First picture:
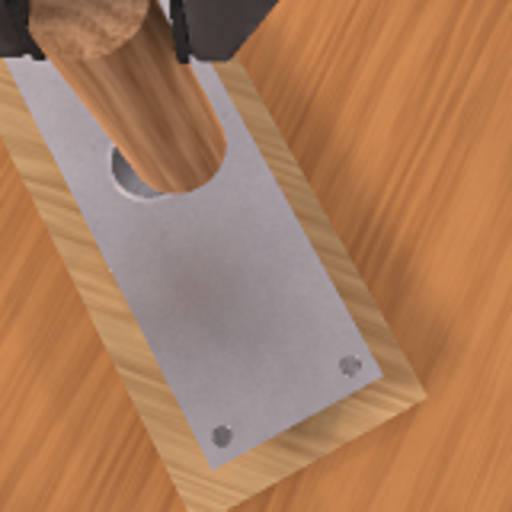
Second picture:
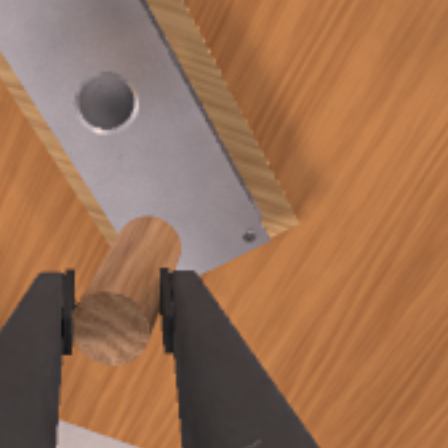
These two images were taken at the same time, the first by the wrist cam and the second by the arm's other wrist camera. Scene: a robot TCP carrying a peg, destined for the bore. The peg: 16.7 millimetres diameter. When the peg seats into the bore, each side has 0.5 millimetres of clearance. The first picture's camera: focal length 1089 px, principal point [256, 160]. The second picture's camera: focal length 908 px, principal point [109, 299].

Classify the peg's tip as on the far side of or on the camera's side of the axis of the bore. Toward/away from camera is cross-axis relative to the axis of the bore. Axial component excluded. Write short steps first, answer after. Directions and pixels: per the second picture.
The second picture: tip at [148, 247], bore at [106, 103]
The first picture: tip at [178, 148], bore at [148, 160]
Let g be the gap along the axis, d the offset away from the second picture's camera, and s the offset to the right in the second picture
s ≈ 10.5 mm
In the second picture it looks 35.7 mm out along the axis: 0.32 g + 0.95 d - 0.05 s = 35.7
In the first picture it looks 0.5 mm out along the axis: 0.25 g - 0.92 d - 0.28 s = 0.5
Solving: g = 68.8 mm, d = 15.0 mm
Final answer: far side
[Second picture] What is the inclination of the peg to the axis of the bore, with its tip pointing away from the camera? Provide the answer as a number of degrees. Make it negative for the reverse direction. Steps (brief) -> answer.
Tip at [148, 247]
50 mm back along its center line: [109, 329]
If it were straight, that would be at [157, 358]
The difference has a component of 27.0 px towards the camera
At about 4.03 px/mm, that's 27.0 / 4.03 = 6.7 mm
Its back end leans asin(6.7 / 50) = 8° that way, so its tip points away from the camera
Final answer: 8
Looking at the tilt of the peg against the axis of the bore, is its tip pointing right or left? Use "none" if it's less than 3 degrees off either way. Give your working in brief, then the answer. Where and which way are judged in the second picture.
Tip at [148, 247]
50 mm back along its center line: [109, 329]
If it were straight, that would be at [157, 358]
The difference has a component of 46.5 px left
At about 4.86 px/mm, that's 46.5 / 4.86 = 9.6 mm
Its back end leans asin(9.6 / 50) = 11° that way, so its tip points right
Final answer: right
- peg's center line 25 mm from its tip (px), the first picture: [139, 85]
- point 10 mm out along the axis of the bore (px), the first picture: [145, 149]
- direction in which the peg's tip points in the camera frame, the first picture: [0.17, 0.37, 0.91]
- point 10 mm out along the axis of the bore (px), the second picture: [106, 114]
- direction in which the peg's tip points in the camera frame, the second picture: [0.20, -0.39, 0.90]
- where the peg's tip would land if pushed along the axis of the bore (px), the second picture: [141, 148]
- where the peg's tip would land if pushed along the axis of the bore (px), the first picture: [192, 223]
